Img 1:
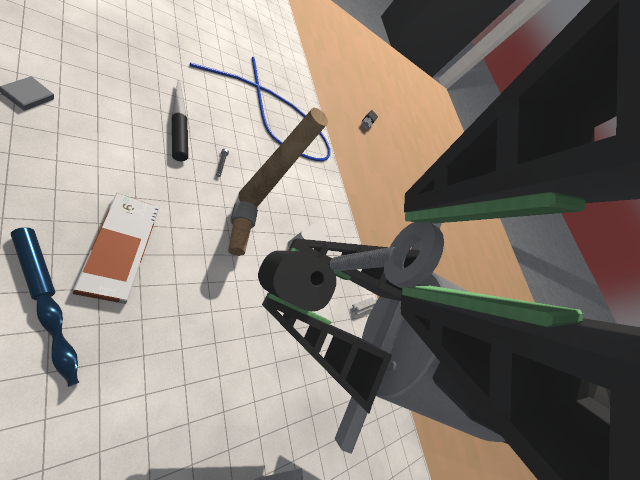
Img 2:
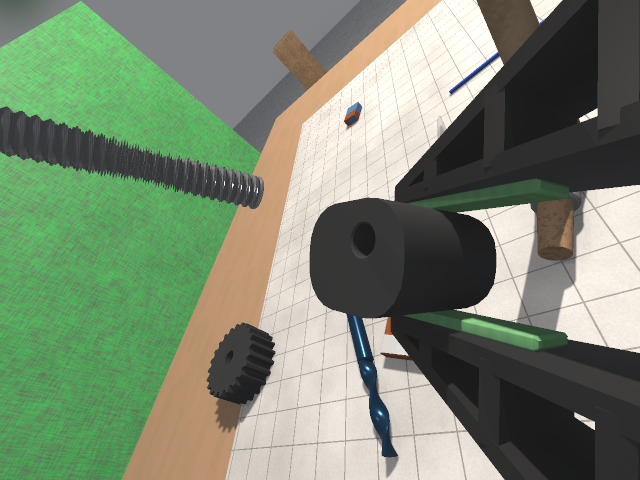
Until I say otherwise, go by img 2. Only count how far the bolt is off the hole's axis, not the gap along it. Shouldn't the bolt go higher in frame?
No
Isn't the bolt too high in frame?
Yes
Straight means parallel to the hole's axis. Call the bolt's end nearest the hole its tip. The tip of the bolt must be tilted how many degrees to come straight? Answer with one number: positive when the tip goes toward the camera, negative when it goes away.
-3.7°
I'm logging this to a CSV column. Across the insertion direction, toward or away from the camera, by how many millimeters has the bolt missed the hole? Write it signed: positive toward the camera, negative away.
-4.3
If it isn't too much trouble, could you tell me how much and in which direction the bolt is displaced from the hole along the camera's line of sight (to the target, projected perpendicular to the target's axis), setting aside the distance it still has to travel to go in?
4.3 mm away from the camera
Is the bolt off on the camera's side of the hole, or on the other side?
the other side
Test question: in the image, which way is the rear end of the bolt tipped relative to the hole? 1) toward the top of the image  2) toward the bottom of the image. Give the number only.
1
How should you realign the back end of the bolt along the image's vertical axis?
Tilt it down
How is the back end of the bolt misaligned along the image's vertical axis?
Tilted up
